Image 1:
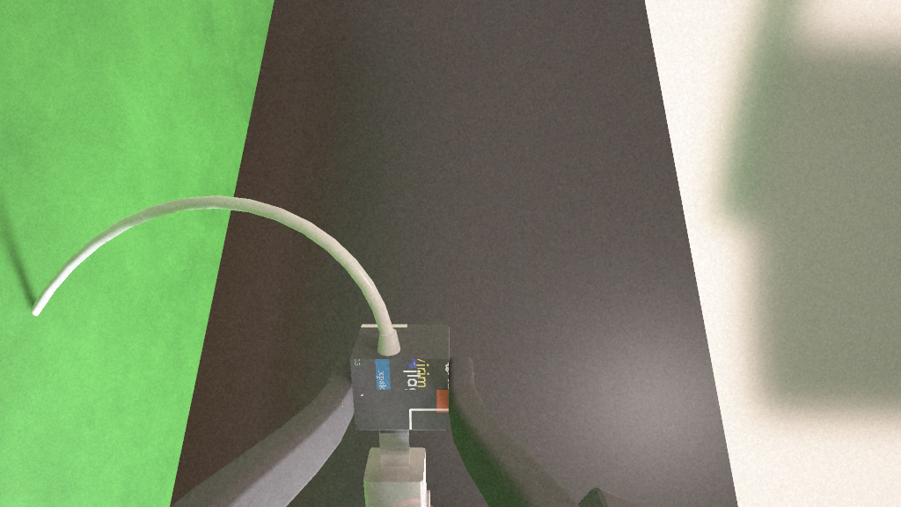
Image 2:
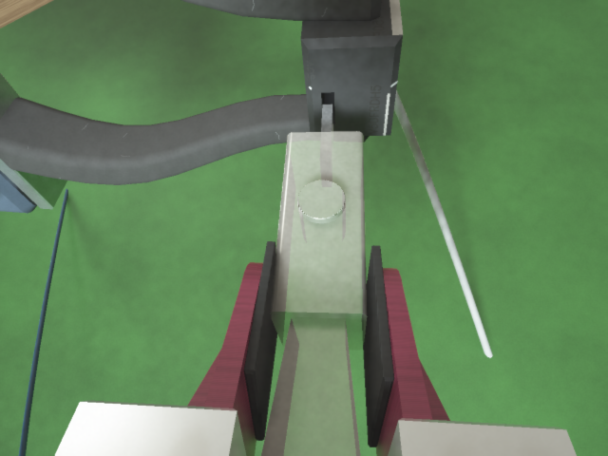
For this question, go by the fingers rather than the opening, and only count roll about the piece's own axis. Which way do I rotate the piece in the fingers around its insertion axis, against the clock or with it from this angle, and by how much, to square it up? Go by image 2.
With the clock, 4°

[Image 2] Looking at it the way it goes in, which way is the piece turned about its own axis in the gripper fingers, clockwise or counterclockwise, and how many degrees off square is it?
4° counterclockwise
